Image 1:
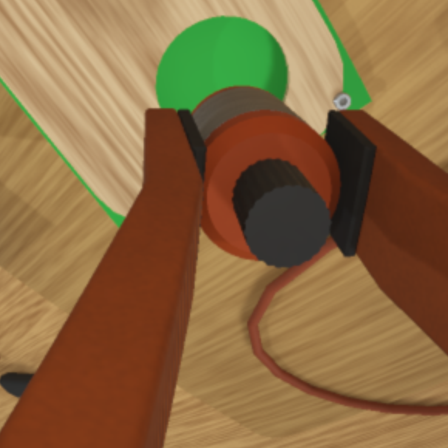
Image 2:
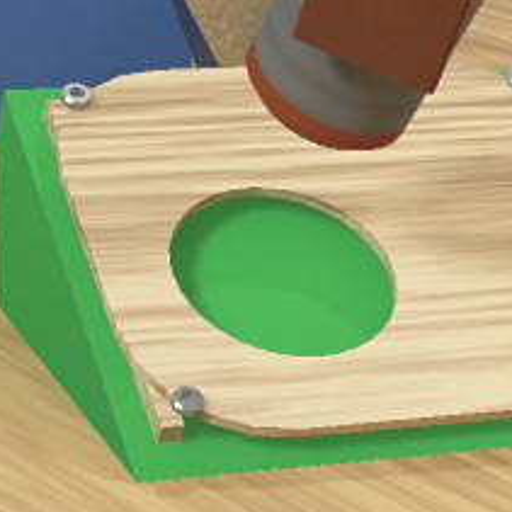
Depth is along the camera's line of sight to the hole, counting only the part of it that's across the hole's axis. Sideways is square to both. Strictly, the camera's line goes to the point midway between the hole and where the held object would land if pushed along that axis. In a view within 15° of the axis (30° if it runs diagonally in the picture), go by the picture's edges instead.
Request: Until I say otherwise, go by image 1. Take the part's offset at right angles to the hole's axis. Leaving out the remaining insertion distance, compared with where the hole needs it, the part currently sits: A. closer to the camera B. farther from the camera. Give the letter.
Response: B
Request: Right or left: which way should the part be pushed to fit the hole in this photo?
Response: It should be pushed to the right.
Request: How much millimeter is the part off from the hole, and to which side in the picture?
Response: 3.5 mm to the left
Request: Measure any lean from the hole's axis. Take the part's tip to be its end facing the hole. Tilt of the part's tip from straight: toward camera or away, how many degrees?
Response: Away, 10°
